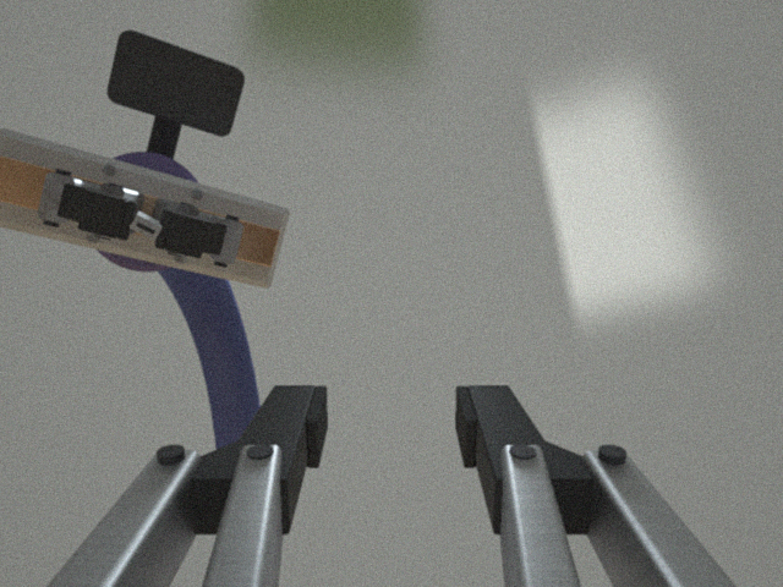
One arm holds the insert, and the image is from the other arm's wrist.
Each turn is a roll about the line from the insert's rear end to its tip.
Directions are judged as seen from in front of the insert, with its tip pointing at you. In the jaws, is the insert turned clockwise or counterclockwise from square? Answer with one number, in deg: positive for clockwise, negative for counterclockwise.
14.2
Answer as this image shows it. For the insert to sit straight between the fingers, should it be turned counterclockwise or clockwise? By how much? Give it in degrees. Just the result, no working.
14.2° counterclockwise
